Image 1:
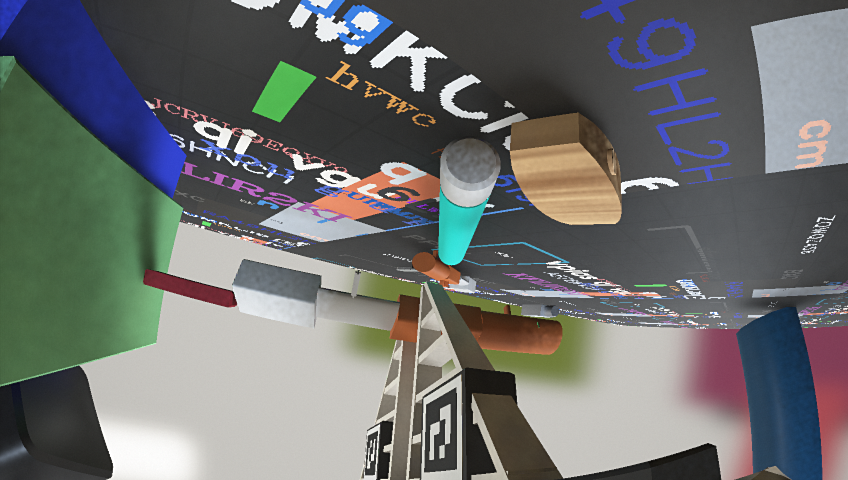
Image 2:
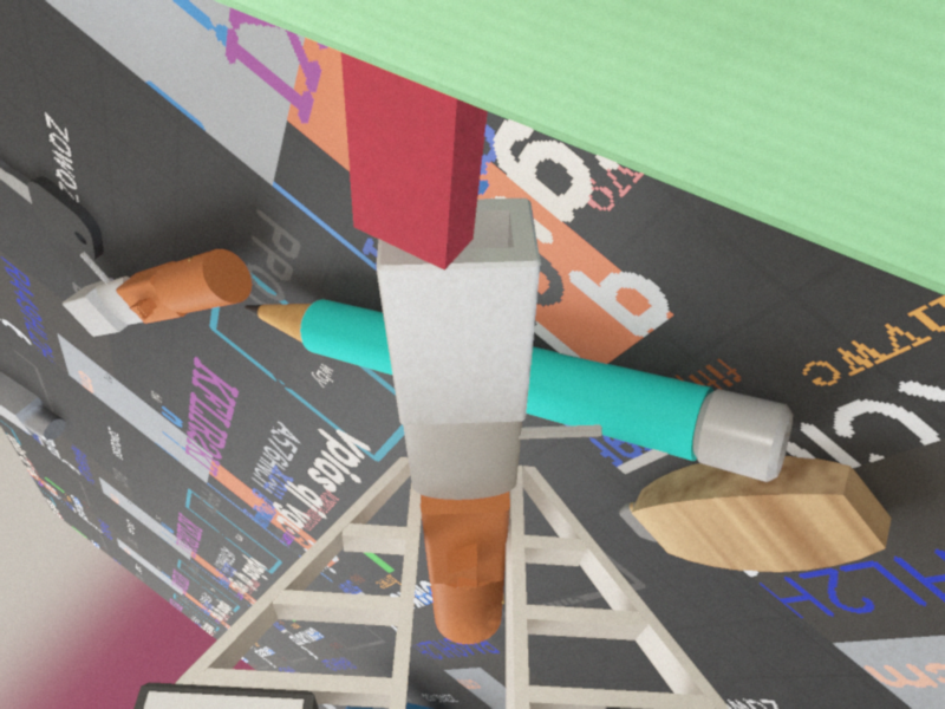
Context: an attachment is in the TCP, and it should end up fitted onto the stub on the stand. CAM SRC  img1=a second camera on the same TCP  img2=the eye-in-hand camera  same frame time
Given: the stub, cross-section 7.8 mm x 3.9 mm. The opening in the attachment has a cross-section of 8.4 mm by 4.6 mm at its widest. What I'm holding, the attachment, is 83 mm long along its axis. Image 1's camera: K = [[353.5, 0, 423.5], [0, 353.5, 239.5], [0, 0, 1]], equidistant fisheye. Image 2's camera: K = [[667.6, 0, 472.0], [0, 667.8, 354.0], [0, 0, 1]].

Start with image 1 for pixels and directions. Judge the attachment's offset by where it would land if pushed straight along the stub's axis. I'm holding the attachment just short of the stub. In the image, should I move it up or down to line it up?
down
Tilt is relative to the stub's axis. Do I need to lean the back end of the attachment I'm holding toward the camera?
No.
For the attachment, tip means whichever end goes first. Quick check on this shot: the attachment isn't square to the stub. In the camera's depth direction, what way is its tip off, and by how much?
Away from the camera, 5.8°
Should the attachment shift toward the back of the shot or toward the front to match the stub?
Toward the back
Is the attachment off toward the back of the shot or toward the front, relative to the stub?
Toward the front
